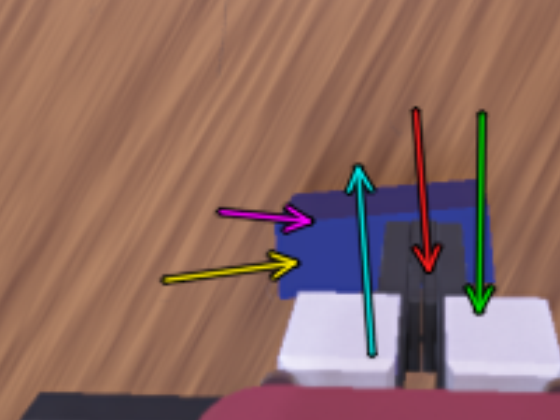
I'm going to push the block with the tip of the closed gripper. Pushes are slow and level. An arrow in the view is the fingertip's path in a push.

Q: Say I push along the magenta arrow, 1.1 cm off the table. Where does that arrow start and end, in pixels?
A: From [220, 211] to [308, 221]

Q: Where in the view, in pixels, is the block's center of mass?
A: [387, 234]

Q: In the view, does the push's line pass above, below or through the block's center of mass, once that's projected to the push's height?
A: Through it

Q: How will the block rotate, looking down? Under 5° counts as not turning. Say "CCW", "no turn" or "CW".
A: no turn
